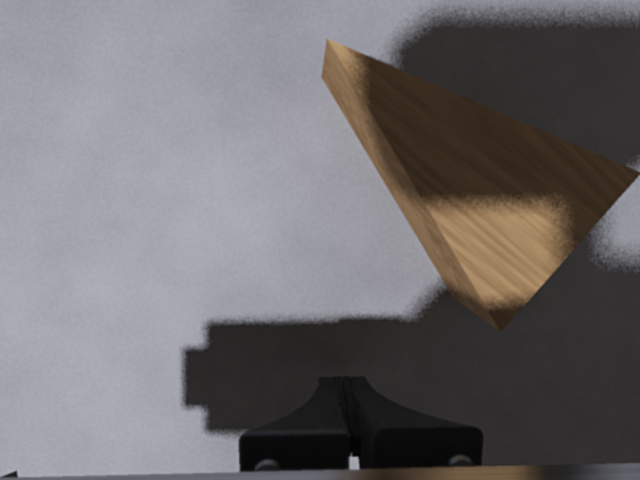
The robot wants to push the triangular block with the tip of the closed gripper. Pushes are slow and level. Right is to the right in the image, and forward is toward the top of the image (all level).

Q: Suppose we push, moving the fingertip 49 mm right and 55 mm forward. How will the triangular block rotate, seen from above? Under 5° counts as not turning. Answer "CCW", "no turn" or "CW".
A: CCW

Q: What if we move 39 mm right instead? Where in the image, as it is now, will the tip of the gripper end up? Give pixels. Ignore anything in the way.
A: (474, 382)

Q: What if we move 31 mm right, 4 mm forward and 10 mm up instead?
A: (458, 382)
